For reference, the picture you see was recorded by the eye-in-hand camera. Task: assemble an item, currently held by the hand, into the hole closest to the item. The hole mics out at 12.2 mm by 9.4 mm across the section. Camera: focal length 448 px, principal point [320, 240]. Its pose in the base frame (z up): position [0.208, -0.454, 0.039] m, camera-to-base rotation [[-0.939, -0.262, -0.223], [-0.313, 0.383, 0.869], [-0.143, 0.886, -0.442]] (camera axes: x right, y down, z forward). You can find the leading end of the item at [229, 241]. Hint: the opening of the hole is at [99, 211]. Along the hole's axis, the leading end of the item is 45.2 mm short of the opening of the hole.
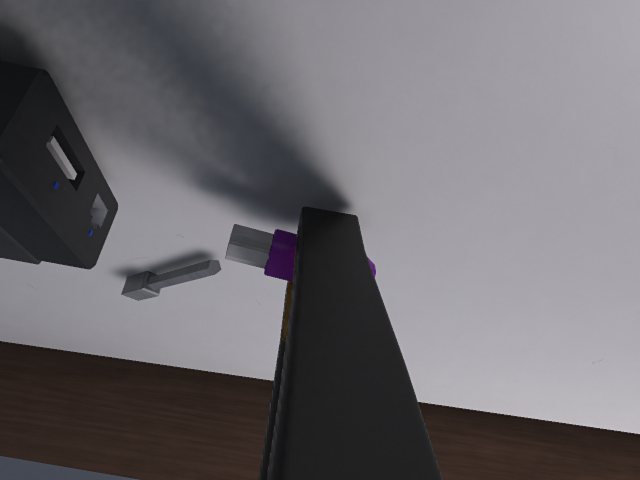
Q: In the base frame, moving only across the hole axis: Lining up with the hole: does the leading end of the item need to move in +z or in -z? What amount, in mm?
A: 0 mm

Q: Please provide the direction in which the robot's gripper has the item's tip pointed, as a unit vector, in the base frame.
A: [1.00, 0.07, -0.02]

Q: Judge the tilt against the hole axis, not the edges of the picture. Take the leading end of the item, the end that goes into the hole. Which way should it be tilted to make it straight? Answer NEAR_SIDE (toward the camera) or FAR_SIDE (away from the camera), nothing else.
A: FAR_SIDE

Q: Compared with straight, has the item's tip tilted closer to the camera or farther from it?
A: Closer to the camera.

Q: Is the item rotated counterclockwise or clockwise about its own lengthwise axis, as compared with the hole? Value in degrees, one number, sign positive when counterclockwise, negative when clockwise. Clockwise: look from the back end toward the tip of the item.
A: -33

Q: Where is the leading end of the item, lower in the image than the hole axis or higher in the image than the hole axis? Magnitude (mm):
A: 2 mm lower

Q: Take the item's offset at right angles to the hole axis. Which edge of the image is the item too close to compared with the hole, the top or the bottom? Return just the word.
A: bottom

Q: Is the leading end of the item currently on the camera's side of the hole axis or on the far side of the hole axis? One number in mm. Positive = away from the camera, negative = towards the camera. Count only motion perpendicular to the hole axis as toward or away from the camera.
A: 5

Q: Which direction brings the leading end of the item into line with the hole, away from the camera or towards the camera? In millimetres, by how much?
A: 5 mm towards

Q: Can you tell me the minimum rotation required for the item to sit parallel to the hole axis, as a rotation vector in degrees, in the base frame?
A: [0, -1, 6]

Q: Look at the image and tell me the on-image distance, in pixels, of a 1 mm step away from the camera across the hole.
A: 1.2

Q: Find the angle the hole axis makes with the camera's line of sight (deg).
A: 67

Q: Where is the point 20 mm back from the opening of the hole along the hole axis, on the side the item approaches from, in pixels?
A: [157, 222]

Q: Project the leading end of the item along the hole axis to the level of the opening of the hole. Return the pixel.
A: [104, 217]

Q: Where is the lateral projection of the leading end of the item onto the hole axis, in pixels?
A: [228, 235]

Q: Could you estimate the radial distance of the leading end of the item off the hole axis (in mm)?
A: 5
